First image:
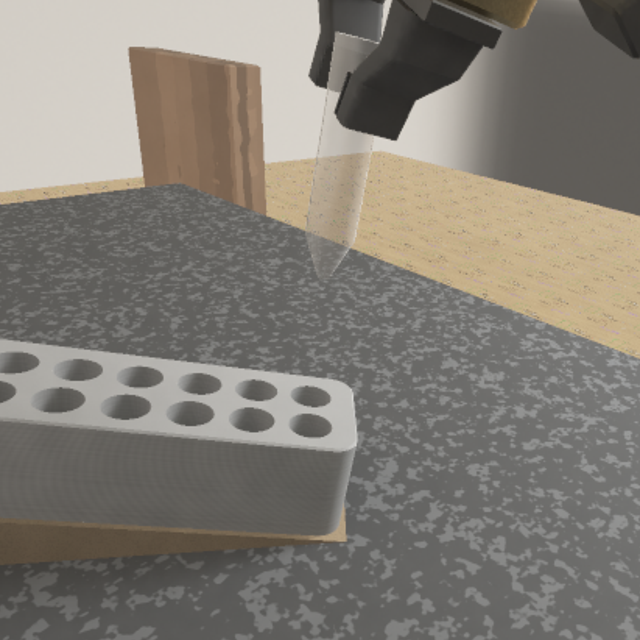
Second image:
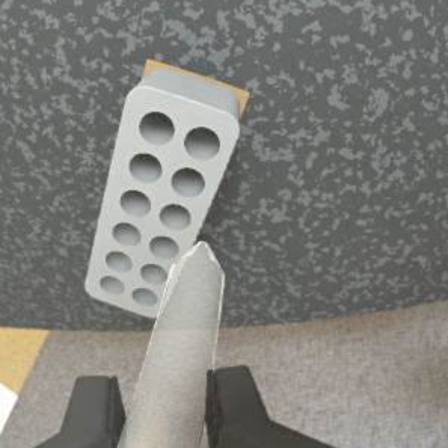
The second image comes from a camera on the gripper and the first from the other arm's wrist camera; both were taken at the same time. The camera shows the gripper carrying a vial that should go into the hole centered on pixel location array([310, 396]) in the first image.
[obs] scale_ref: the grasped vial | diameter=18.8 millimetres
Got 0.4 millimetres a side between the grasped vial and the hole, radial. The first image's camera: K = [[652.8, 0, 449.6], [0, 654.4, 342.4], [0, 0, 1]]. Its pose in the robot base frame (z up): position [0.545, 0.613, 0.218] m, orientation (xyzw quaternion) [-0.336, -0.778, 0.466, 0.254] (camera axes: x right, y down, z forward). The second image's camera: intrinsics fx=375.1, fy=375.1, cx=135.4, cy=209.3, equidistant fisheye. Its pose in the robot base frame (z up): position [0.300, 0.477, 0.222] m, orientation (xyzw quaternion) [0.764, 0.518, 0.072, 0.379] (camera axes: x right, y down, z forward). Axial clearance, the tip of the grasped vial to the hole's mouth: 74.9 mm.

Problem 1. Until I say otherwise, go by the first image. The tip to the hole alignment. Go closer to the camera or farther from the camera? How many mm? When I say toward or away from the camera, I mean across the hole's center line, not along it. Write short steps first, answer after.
The first image: tip at (322, 277), hole at (310, 396)
The second image: tip at (202, 246), hole at (156, 128)
Let g be the gap along the axis, d the offset away from the first image's camera, and s the offset to the right in the first image
s ≈ -3.7 mm
In the first image it looks 46.0 mm out along the axis: 0.86 g + 0.51 d = 46.0
In the second image it looks 36.6 mm across the axis (right is positive): -0.99 d - 0.15 s = 36.6
Solving: g = 75.1 mm, d = -36.4 mm
Answer: 36.4 mm farther
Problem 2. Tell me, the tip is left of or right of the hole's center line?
left
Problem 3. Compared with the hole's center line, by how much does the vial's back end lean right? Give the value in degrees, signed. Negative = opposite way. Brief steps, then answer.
Tip at (322, 277)
50 mm back along its center line: (345, 147)
If it were straight, that would be at (345, 147)
The difference has a component of 0.0 px right
At about 2.86 px/mm, that's 0.0 / 2.86 = 0.0 mm
Its back end leans asin(0.0 / 50) = 0° that way
Answer: 0
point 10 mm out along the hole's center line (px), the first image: (314, 378)
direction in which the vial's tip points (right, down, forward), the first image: [-0.24, 0.89, 0.40]
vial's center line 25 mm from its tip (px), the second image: (193, 293)
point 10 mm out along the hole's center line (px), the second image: (152, 135)
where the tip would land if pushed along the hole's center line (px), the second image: (216, 160)
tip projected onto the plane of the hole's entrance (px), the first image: (295, 437)
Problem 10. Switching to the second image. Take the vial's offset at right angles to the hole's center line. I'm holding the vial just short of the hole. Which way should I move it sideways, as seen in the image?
Left.
